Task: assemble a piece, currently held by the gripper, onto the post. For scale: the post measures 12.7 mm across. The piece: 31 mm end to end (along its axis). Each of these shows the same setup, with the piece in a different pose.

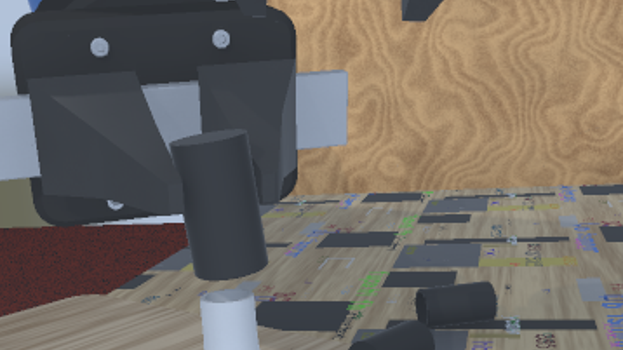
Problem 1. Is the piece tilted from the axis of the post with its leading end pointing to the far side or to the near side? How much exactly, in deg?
Far side, 3 deg
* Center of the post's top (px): (226, 295)
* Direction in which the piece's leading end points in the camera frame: [0.16, 0.94, 0.30]

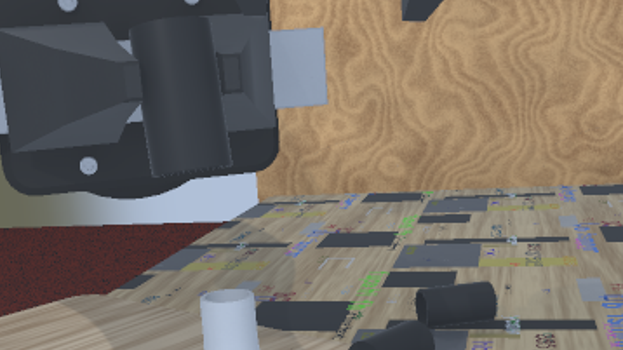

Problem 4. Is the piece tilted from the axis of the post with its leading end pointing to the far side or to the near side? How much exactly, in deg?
Near side, 8 deg
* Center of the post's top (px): (226, 295)
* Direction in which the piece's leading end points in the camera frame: [0.15, 0.98, 0.12]

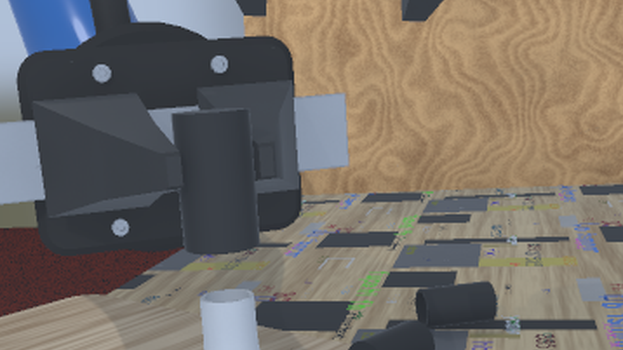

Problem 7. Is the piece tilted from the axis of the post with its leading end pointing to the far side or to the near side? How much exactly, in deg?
0 deg
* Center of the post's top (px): (226, 295)
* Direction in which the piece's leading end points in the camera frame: [0.07, 0.97, 0.25]
